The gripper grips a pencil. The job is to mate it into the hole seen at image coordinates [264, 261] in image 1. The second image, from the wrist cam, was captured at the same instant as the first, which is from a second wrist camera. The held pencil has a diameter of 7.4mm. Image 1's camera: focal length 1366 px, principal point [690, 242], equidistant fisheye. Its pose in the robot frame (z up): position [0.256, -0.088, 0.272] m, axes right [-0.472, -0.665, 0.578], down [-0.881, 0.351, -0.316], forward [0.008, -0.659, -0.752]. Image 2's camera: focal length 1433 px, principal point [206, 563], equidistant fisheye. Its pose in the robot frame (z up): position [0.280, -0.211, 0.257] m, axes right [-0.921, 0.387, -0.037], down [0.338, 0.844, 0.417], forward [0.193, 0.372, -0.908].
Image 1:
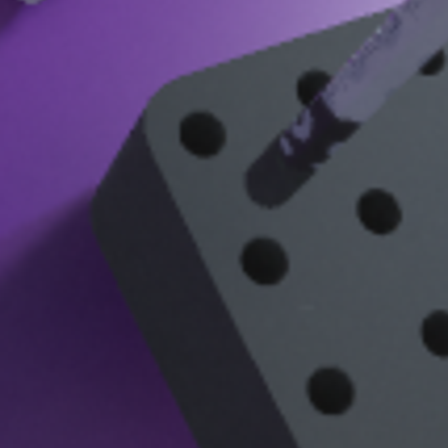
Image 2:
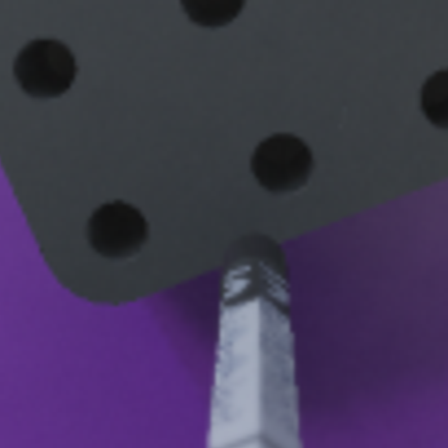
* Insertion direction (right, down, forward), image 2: [0.04, -0.42, 0.91]
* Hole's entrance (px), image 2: [283, 164]
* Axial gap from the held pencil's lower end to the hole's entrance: 24 mm

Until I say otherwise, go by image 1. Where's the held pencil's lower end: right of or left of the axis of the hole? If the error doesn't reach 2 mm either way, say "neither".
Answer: Left
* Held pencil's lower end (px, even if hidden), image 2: [254, 262]
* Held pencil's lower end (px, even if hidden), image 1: [265, 186]
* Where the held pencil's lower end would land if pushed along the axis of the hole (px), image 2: [255, 222]
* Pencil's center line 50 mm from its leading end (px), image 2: [253, 390]
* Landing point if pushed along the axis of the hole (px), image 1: [217, 239]
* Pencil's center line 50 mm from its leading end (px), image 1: [408, 38]

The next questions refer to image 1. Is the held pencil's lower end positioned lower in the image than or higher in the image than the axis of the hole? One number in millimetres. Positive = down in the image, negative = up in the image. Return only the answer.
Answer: -2

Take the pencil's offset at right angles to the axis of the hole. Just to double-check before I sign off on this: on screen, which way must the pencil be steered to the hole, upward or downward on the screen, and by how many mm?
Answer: Downward, 2 mm
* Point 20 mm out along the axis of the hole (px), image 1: [306, 221]
